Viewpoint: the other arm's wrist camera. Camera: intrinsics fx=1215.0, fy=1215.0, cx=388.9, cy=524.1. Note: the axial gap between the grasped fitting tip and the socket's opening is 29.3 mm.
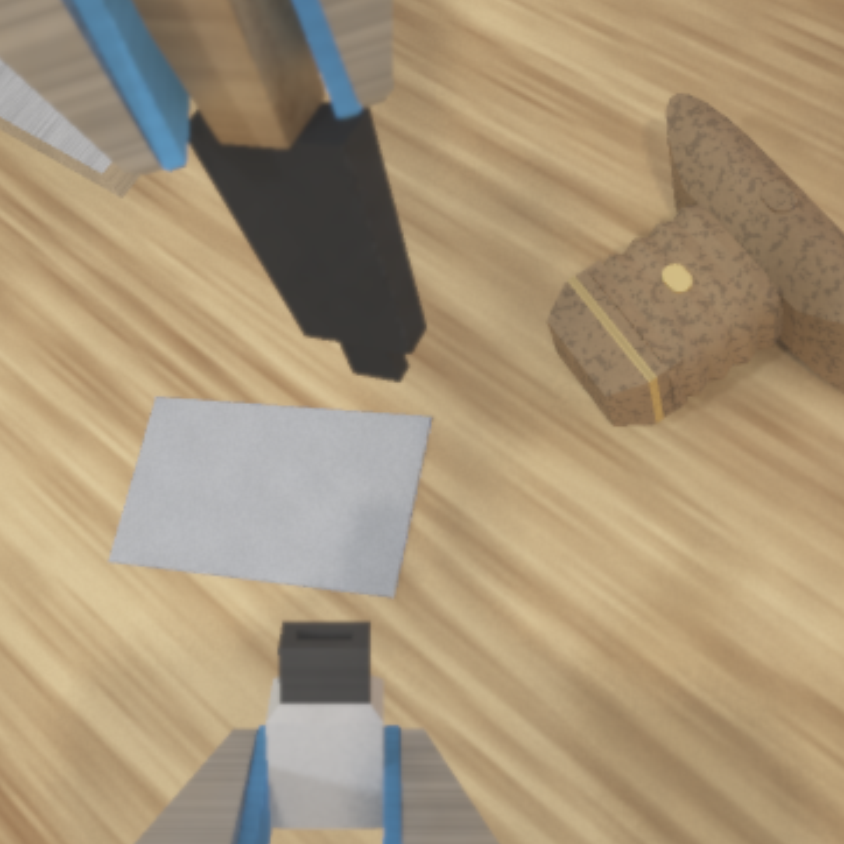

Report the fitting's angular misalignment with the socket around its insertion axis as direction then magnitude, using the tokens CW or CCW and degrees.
CW 31.5
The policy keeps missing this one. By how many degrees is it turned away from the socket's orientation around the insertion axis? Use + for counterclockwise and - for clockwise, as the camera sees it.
-31.5°
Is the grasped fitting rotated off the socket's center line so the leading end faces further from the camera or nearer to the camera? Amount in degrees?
further, 29.9°
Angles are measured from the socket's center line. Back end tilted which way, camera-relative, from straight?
Toward the camera.
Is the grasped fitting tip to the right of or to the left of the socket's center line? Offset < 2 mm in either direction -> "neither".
right
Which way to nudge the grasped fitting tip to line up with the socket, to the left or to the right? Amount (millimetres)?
left, 6.4 mm
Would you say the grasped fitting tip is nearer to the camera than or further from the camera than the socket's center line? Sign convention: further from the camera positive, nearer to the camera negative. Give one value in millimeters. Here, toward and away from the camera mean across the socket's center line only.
2.7
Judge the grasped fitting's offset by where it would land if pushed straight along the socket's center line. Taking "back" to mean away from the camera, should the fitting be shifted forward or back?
forward
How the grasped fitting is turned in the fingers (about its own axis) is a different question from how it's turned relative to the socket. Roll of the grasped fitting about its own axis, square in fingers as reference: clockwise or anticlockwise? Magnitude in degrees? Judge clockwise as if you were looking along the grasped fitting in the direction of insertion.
clockwise, 31.5°
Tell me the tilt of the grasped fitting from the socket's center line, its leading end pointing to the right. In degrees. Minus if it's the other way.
17.4
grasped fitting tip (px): (381, 371)
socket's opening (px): (324, 634)
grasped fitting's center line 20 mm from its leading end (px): (318, 224)
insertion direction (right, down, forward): [0.00, 0.92, 0.40]
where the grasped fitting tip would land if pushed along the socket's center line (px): (382, 622)
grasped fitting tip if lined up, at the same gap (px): (318, 379)
